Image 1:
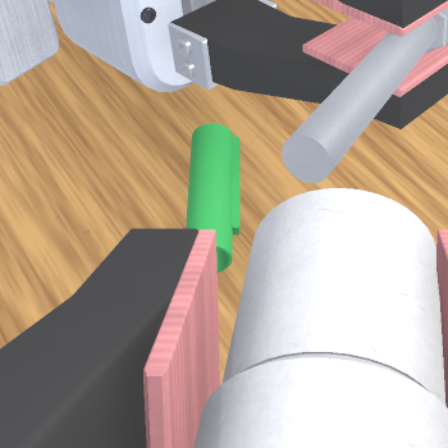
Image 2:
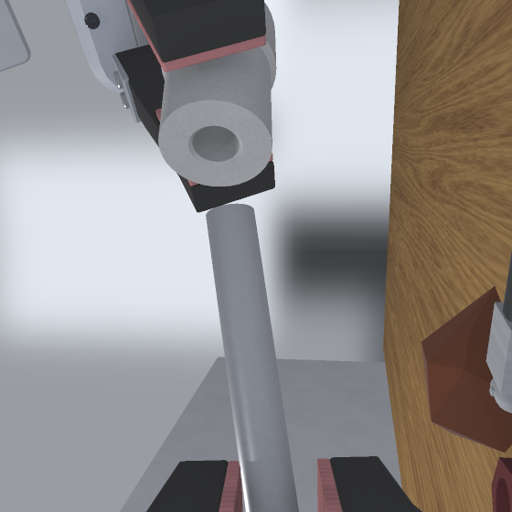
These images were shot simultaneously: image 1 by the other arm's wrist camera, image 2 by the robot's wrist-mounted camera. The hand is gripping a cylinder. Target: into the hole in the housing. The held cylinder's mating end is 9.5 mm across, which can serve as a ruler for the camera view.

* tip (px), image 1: x=306, y=159
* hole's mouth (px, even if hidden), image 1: x=344, y=258
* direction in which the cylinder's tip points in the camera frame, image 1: [-0.41, 0.38, -0.83]
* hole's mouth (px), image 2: x=215, y=147
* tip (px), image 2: x=230, y=213
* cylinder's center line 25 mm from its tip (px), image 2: x=247, y=338
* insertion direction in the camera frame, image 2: [-0.02, -0.88, 0.47]
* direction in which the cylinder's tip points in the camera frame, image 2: [-0.15, -0.98, 0.15]
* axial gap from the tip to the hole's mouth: 26.6 mm
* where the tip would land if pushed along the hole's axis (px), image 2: x=232, y=117
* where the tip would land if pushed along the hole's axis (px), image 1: x=287, y=278
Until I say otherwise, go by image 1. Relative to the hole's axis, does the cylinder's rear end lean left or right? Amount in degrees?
20.1° right
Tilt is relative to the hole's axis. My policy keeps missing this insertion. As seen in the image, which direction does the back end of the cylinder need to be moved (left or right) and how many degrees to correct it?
Left, 20.1 degrees
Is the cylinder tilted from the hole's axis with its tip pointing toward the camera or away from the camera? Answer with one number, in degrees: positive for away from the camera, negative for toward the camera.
-5.0
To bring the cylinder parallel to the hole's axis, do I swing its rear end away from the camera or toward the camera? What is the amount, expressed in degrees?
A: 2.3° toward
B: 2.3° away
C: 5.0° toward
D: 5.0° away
C
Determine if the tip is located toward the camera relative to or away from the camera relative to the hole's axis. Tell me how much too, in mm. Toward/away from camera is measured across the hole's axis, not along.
5.5 mm away
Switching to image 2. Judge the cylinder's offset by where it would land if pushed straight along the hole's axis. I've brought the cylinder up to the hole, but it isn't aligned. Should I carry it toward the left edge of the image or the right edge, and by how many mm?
The left edge, 3.5 mm
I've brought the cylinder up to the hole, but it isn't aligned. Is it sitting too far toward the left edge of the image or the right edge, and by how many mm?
The right edge, 3.5 mm
